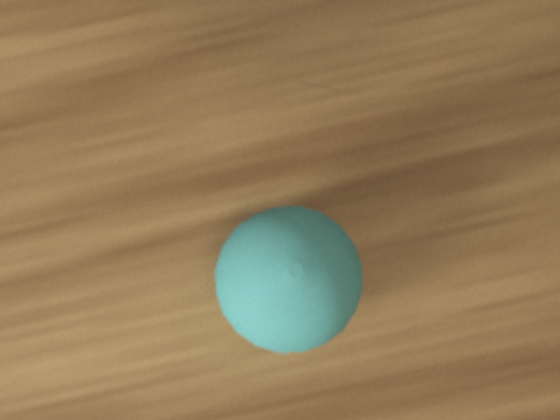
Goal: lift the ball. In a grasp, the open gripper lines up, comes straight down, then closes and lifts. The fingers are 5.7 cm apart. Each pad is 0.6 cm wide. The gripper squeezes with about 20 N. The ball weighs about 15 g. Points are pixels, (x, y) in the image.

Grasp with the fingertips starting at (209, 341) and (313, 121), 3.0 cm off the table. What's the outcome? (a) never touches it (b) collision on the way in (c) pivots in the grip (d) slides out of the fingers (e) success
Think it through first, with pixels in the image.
Way in: clear.
The fingers overlap it by 0.4 cm from their tips.
They meet a corner or a slope.
That's too steep for friction to hold.
Answer: d
